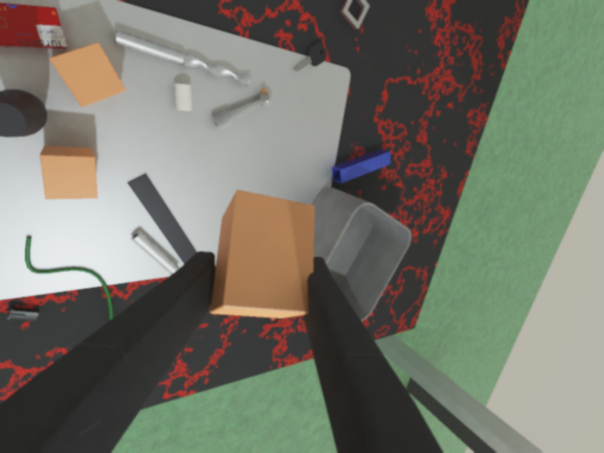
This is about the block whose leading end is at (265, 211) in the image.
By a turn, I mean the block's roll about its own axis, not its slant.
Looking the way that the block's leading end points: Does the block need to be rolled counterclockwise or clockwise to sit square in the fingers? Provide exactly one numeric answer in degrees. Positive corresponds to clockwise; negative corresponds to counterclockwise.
-19.8

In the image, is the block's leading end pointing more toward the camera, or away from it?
Away

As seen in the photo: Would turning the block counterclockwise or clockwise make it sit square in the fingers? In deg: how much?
Counterclockwise, 19.8 degrees

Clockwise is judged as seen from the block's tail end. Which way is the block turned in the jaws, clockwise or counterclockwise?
Clockwise
